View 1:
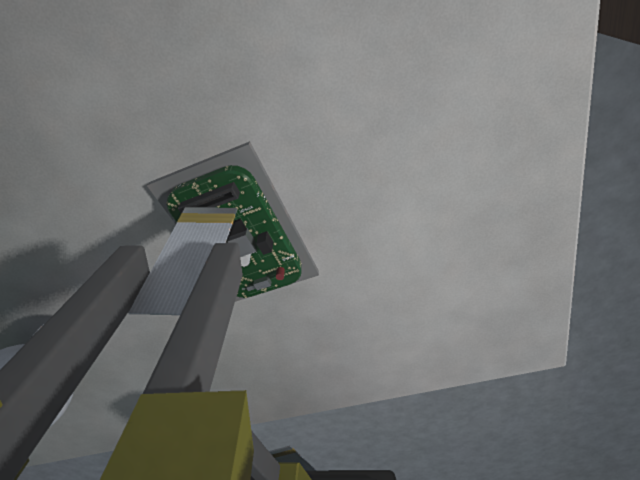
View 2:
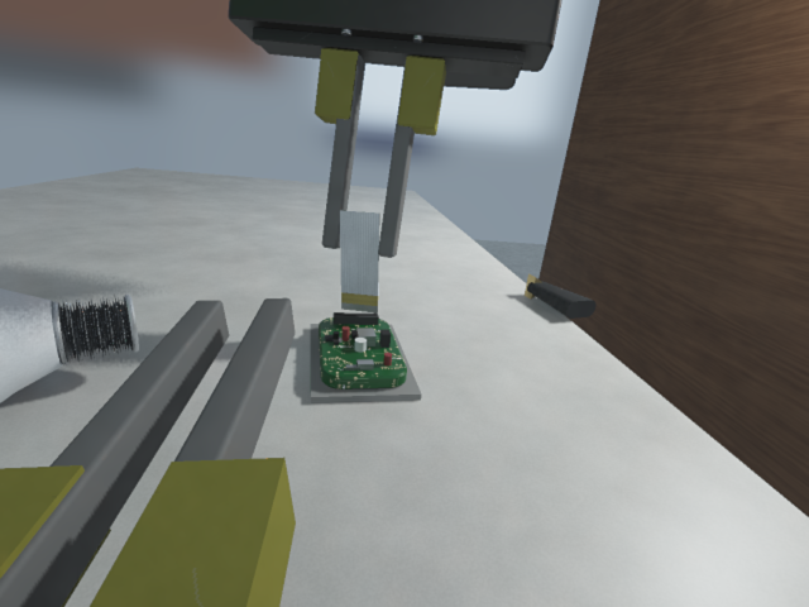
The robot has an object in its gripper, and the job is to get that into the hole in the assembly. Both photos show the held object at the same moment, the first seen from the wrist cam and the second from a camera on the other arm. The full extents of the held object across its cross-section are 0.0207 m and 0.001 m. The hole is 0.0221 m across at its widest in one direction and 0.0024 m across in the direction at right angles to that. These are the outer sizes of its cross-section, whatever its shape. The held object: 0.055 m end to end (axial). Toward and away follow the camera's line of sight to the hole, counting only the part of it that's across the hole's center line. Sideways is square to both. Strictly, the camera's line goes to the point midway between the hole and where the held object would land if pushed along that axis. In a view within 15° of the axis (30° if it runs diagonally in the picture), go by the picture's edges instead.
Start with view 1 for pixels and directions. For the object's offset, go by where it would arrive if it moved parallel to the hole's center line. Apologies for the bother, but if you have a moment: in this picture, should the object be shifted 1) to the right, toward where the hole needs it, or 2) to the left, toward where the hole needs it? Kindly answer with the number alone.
2

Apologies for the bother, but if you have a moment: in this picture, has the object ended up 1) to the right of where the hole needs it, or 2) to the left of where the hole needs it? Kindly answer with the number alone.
1

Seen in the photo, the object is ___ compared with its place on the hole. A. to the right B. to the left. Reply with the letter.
A

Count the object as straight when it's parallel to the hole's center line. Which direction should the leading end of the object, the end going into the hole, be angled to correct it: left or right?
left

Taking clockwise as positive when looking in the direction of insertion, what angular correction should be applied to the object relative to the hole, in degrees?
-21°

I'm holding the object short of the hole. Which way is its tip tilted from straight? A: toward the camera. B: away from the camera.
A
